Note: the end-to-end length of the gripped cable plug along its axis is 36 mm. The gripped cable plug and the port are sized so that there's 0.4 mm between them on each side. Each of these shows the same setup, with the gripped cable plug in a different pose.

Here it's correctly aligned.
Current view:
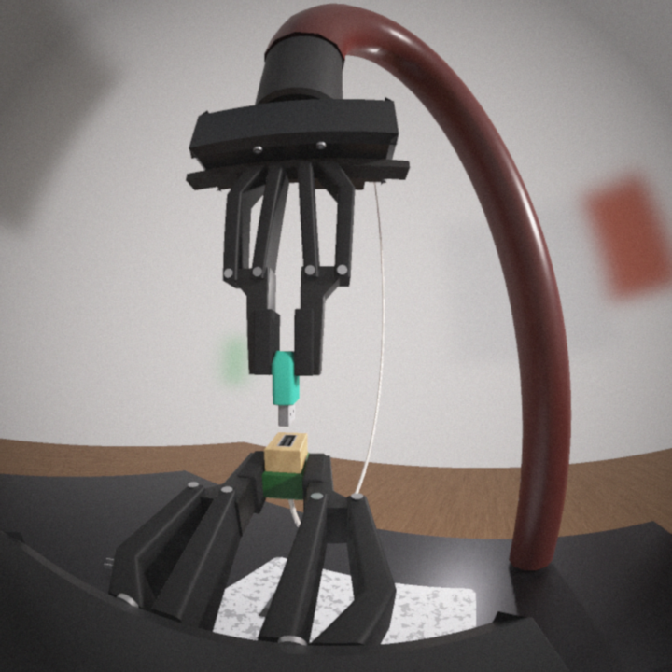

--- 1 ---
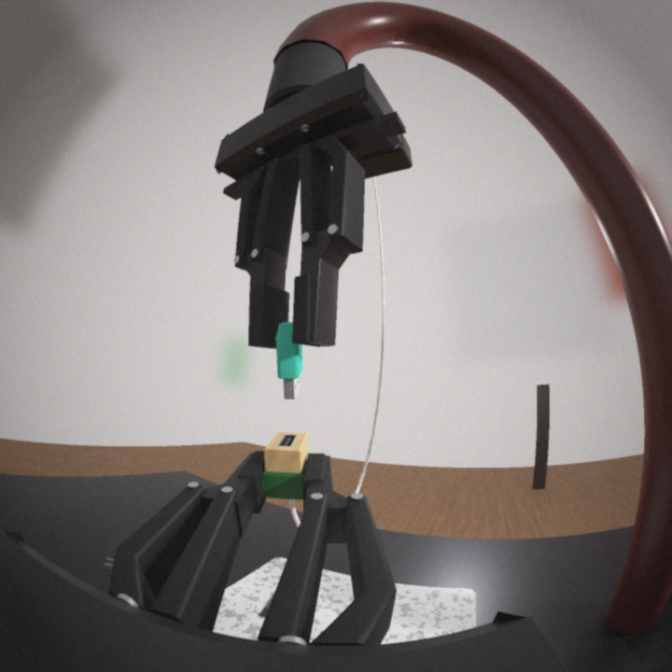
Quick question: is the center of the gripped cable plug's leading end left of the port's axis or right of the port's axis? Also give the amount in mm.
Right, 2.6 mm

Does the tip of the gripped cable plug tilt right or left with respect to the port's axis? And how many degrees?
Right, 2°

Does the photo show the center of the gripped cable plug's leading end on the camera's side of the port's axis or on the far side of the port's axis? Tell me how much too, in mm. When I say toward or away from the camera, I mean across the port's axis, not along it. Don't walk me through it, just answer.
Far side, 2.2 mm

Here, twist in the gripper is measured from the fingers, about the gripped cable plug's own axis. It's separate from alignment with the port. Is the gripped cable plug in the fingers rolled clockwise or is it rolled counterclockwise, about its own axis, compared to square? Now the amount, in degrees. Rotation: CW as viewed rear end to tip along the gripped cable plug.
Counterclockwise, 31°
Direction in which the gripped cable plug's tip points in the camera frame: [0.01, 1.00, 0.10]

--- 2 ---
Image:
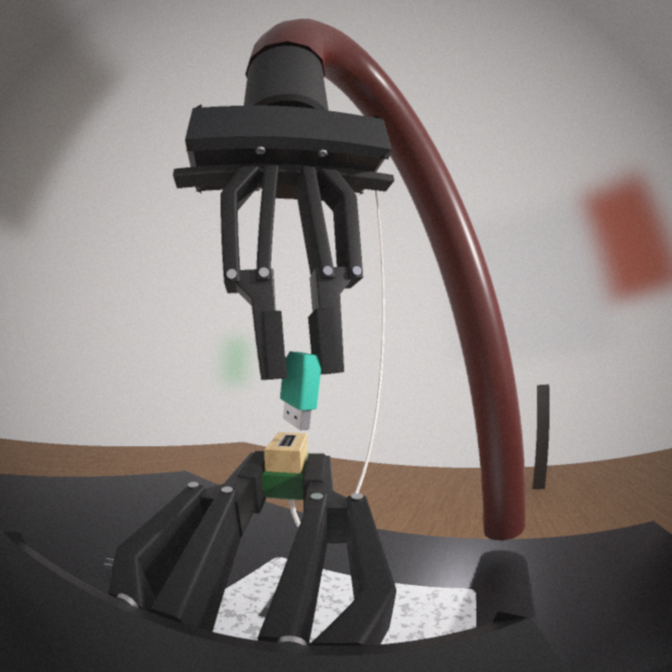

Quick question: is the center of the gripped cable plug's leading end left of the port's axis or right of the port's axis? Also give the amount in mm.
Right, 4.1 mm

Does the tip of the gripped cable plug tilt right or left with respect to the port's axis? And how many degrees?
Left, 6°

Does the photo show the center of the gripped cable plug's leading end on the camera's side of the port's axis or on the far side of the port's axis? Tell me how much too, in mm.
Camera's side, 2.0 mm

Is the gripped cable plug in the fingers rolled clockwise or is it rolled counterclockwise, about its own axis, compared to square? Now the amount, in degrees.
Counterclockwise, 19°
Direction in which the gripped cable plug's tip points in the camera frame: [-0.12, 0.99, 0.00]

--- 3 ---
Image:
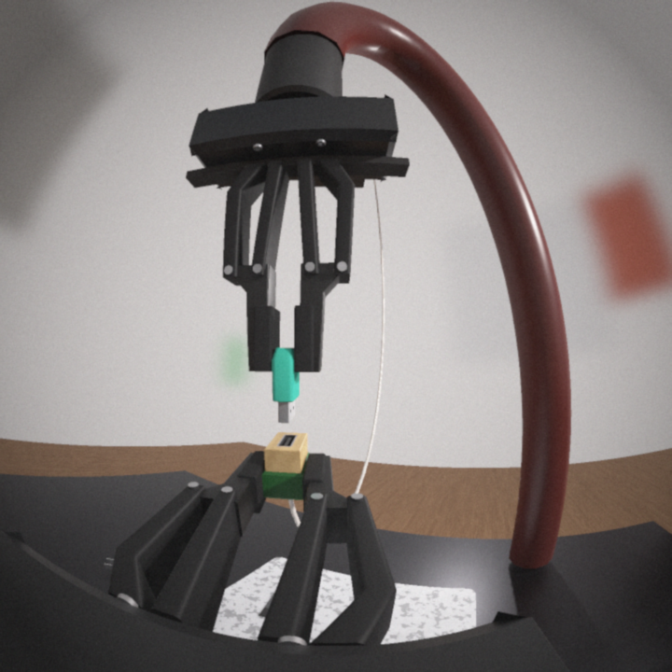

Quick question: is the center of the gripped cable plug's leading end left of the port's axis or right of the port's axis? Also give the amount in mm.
0.0 mm

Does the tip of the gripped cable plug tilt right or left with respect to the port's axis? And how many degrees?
0°

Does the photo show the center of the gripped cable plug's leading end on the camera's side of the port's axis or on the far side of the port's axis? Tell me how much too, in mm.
Far side, 0.2 mm

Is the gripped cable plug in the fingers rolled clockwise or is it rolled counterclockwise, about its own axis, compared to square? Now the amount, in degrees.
0°
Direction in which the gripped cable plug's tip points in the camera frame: [0.00, 1.00, -0.05]

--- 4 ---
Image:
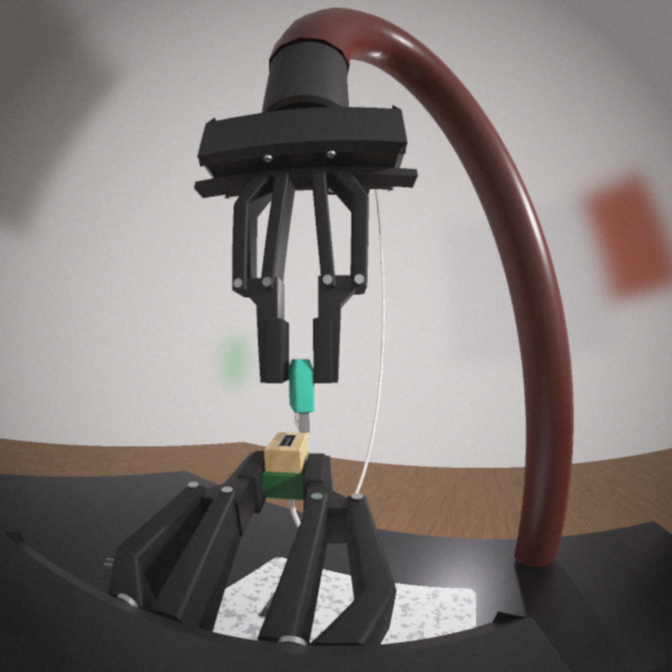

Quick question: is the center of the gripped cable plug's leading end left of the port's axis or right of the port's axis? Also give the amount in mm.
Right, 7.5 mm

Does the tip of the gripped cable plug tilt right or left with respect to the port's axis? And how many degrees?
Right, 1°

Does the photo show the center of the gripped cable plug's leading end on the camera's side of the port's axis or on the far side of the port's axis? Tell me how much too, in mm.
Far side, 2.2 mm

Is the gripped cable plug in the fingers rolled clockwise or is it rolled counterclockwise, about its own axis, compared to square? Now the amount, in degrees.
Counterclockwise, 16°
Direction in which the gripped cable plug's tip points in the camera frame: [0.01, 1.00, -0.05]

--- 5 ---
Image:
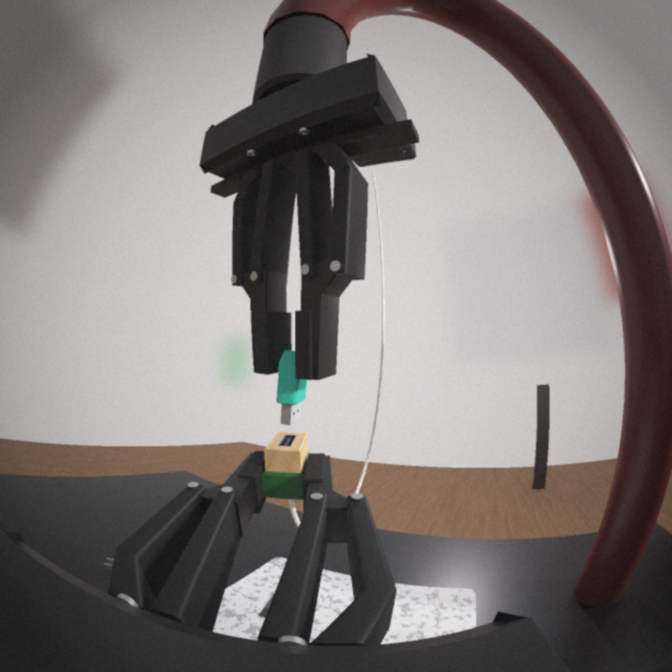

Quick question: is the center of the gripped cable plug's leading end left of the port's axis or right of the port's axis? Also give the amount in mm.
Right, 1.6 mm

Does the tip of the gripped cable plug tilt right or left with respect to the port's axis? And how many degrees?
Left, 5°

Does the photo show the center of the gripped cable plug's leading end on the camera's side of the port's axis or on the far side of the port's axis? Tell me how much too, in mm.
Far side, 1.9 mm

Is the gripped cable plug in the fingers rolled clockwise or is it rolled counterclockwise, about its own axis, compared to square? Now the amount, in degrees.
Counterclockwise, 22°
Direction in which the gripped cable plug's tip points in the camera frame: [-0.08, 1.00, -0.05]

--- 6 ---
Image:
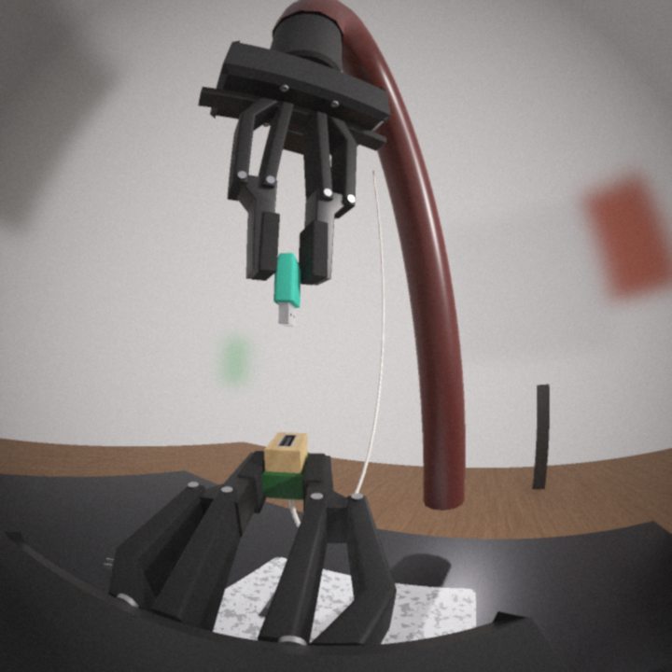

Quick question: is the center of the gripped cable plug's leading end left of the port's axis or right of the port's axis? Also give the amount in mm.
Right, 0.2 mm

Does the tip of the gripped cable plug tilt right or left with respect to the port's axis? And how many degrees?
0°

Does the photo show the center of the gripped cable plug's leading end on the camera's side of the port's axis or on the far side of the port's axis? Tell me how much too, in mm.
Far side, 2.6 mm

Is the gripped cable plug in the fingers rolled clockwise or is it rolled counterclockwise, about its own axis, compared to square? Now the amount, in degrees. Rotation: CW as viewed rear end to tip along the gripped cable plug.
Clockwise, 29°
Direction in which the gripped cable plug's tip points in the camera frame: [0.00, 1.00, -0.05]

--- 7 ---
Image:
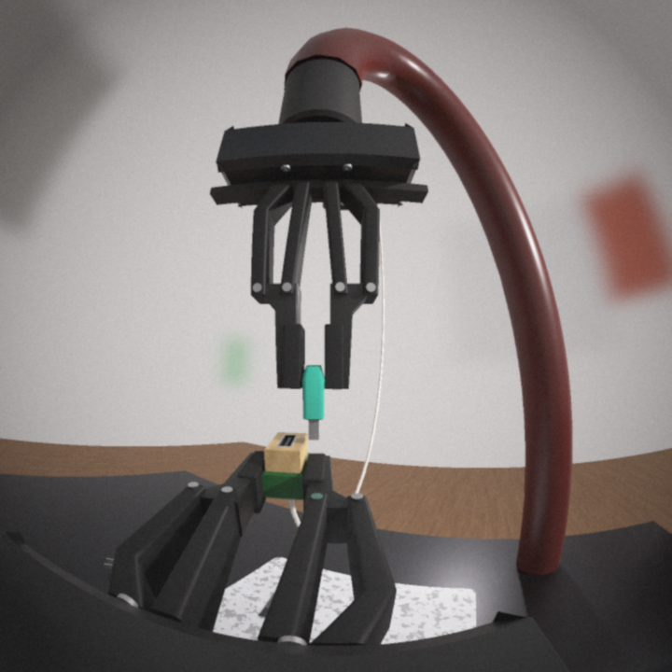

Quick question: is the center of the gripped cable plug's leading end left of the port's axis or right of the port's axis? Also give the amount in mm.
Right, 13.7 mm

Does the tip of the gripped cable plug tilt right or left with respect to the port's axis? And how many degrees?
0°

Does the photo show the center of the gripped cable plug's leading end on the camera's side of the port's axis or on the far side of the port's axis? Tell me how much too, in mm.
Far side, 1.4 mm

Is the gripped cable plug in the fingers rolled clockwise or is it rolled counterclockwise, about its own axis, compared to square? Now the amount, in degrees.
Counterclockwise, 2°
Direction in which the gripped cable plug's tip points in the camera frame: [0.00, 1.00, -0.05]
